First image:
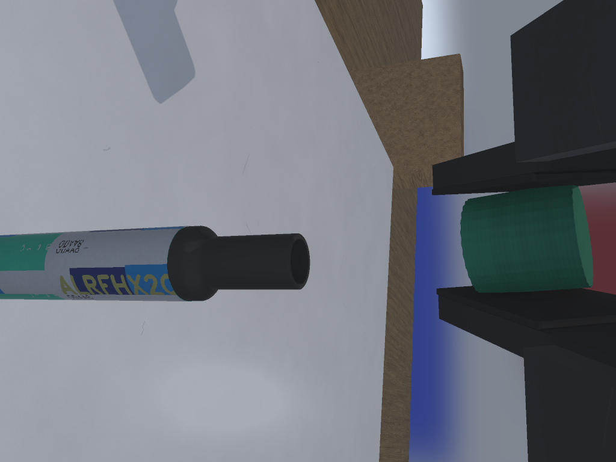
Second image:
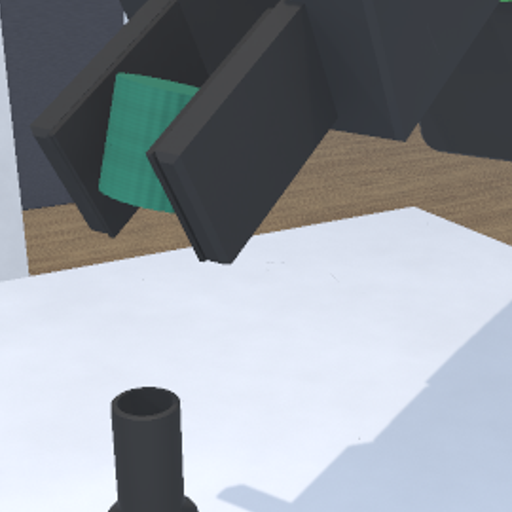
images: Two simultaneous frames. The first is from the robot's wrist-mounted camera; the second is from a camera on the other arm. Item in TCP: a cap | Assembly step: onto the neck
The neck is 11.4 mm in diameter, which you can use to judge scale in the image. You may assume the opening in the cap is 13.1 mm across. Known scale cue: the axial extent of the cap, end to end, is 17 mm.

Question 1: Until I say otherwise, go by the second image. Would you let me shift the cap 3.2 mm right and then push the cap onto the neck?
Not yet. That move goes the wrong way. Tilt the cap's rear end 13° left and 5° towards the camera, pivoting on its leading end. Shift the cap 3.2 mm left. Then guide it straight on.
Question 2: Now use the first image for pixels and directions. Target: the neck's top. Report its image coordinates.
(299, 261)
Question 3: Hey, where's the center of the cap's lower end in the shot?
(476, 246)
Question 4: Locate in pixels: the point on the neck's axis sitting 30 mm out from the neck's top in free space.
(452, 258)
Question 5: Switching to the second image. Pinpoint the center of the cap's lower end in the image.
(154, 198)
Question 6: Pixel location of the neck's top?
(145, 402)
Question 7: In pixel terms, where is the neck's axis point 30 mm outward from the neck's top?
(135, 228)
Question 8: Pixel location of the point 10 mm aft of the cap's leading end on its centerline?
(166, 132)
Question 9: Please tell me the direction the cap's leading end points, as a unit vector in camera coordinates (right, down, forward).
[-0.23, 0.92, 0.31]
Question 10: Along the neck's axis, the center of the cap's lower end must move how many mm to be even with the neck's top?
34.5 mm
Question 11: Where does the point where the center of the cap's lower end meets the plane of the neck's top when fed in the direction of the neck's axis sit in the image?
(165, 400)
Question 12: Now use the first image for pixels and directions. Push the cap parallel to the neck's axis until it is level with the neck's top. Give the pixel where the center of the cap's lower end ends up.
(294, 251)
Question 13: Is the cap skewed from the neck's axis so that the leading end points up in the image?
no
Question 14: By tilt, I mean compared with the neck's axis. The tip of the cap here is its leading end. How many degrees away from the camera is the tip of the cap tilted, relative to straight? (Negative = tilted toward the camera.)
13°
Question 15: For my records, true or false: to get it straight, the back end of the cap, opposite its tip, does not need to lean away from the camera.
False
